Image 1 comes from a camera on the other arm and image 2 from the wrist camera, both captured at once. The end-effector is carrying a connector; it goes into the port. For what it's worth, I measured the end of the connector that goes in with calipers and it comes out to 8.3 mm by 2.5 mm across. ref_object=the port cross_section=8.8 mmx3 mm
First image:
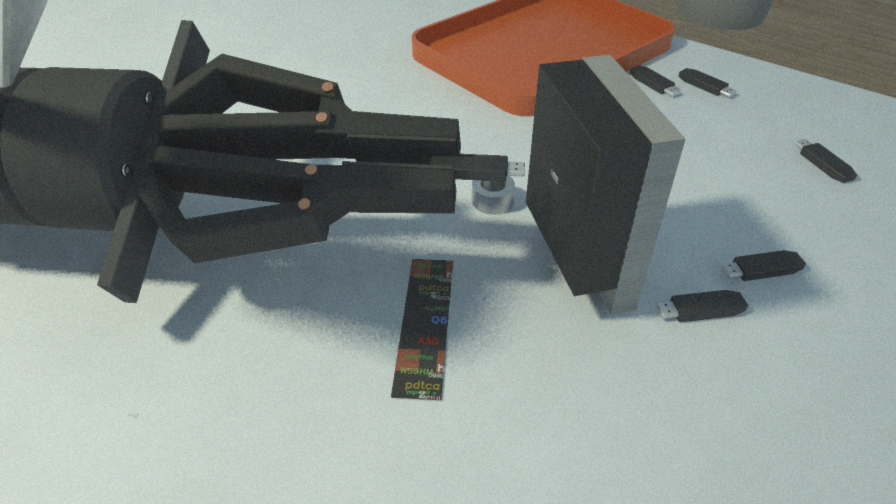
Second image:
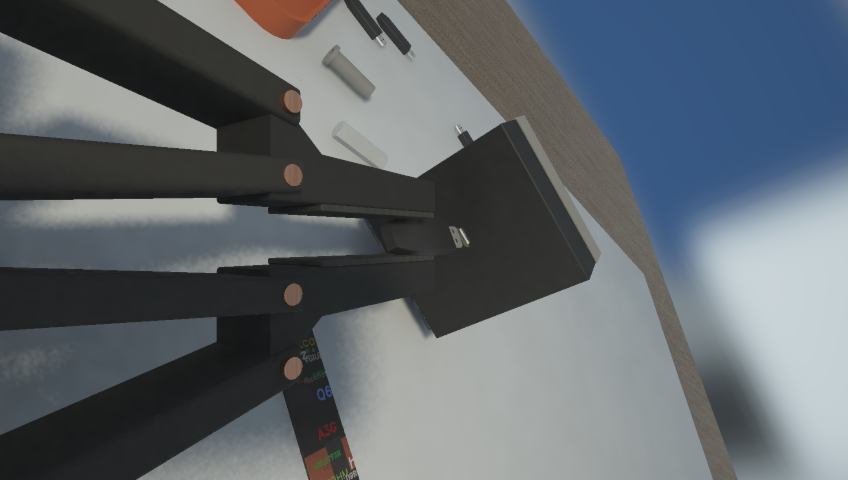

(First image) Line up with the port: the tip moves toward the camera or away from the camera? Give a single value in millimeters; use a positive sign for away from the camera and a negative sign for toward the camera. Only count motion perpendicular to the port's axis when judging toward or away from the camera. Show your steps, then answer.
The first image: tip at x=524, y=169, port at x=554, y=176
The second image: tip at x=457, y=237, port at x=463, y=236
Let g be the gap along the axis, d the offset away from the first image's camera, and s the offset downward in the first image
s ≈ -4.5 mm
In the first image it looks 11.4 mm out along the axis: 0.94 g + 0.34 d = 11.4
In the second image it looks -1.4 mm across the axis (down is positive): -0.89 d + 0.46 s = -1.4
Solving: g = 12.4 mm, d = -0.8 mm
Final answer: 0.8
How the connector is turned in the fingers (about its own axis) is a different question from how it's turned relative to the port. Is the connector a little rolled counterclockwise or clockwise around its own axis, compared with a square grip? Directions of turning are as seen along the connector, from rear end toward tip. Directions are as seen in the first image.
Counterclockwise
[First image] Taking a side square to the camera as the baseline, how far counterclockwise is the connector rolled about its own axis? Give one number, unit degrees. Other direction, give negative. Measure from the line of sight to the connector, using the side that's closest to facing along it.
-35
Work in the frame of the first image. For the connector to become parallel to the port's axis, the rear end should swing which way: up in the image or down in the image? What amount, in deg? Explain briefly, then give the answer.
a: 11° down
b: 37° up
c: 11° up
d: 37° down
Tip at x=524, y=169
20 mm back along its center line: x=475, y=167
If it were straight, that would be at x=476, y=176
The difference has a component of 9.3 px up in the image
At about 2.51 px/mm, that's 9.3 / 2.51 = 3.7 mm
Its rear end leans asin(3.7 / 20) = 11° that way, so its tip points down in the image
Final answer: a
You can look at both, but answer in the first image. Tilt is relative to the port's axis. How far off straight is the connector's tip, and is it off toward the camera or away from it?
17°, toward the camera
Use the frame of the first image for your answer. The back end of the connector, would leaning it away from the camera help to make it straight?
No
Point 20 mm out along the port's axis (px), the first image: x=507, y=183
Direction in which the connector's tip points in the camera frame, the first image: [0.99, 0.06, -0.08]
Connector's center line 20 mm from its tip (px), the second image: x=424, y=237
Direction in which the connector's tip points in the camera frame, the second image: [0.60, 0.00, 0.80]
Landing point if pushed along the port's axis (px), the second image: x=469, y=227
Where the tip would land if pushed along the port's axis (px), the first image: x=553, y=165
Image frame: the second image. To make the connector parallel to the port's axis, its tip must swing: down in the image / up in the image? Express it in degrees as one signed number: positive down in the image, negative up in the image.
-15
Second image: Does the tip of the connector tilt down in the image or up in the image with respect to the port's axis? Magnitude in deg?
15° down
